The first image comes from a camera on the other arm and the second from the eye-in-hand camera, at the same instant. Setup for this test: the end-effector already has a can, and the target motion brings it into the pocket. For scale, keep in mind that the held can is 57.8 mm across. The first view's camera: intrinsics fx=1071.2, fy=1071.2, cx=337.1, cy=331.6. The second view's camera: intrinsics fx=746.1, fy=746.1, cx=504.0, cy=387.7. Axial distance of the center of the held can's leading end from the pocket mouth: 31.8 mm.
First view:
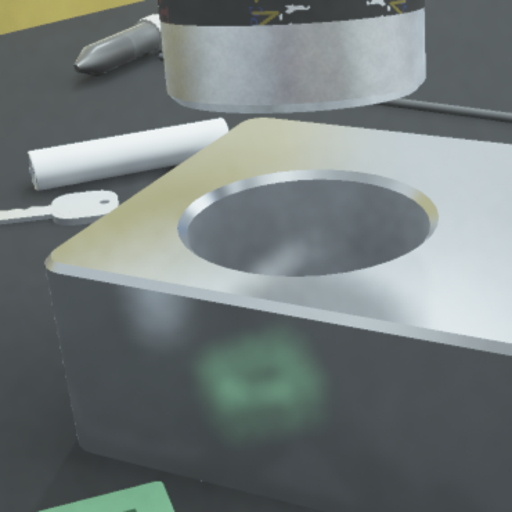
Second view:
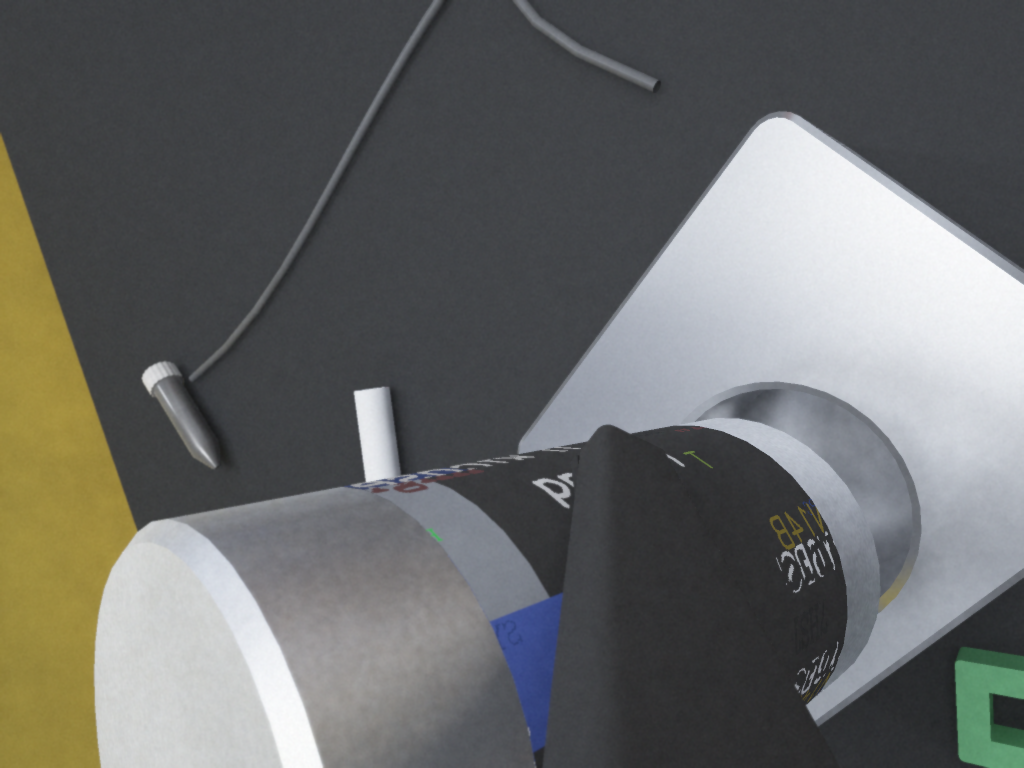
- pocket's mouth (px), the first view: (308, 217)
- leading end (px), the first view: (297, 92)
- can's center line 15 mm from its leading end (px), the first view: (292, 23)
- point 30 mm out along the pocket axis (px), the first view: (301, 96)
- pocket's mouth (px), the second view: (775, 509)
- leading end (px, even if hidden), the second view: (738, 553)
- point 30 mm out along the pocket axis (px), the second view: (731, 542)
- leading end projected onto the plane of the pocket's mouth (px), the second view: (783, 516)
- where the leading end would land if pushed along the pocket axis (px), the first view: (304, 221)
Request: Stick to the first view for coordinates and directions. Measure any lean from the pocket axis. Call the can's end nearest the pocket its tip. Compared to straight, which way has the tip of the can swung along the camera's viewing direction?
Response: Toward the camera
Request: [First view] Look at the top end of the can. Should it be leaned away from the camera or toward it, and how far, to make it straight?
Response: Toward the camera, 9 degrees
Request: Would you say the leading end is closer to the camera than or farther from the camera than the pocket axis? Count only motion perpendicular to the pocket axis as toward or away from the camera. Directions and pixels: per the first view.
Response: closer
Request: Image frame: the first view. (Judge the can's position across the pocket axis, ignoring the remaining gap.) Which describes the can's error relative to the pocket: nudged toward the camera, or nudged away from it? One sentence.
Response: It's nudged toward the camera.
